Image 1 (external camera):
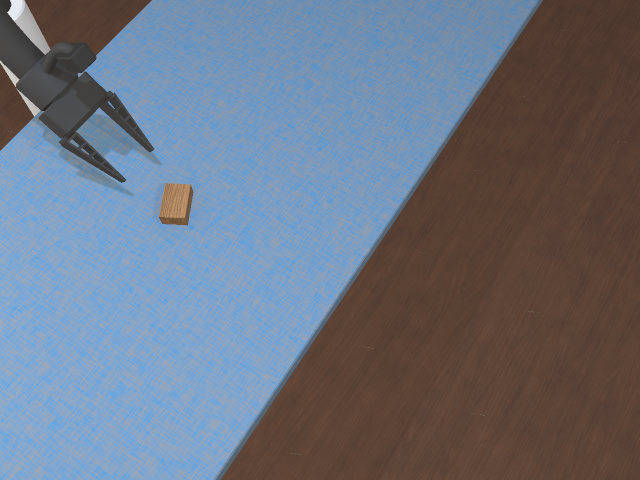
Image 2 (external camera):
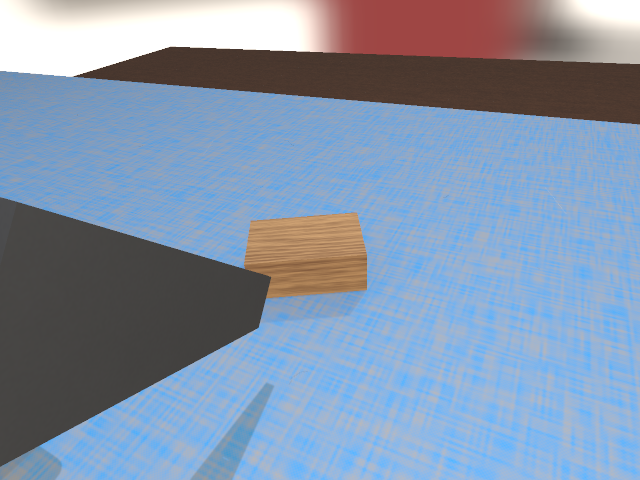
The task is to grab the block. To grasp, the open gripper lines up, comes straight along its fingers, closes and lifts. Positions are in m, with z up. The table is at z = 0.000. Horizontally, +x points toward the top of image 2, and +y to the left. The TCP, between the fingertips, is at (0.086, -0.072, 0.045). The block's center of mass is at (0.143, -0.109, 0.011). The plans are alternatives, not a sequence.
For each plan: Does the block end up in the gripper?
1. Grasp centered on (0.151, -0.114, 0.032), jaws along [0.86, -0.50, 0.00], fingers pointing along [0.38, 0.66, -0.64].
No.
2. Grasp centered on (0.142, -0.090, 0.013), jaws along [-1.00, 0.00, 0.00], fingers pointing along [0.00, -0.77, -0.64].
Yes.
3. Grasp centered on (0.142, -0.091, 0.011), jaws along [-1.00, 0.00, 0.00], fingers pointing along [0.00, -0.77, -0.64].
Yes.
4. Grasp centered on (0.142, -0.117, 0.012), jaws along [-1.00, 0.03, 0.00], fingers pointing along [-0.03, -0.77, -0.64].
Yes.
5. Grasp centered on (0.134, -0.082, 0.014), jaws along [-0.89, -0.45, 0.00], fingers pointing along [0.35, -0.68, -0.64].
No.
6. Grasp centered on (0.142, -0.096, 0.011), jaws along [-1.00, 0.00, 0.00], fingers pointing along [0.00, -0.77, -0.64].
Yes.
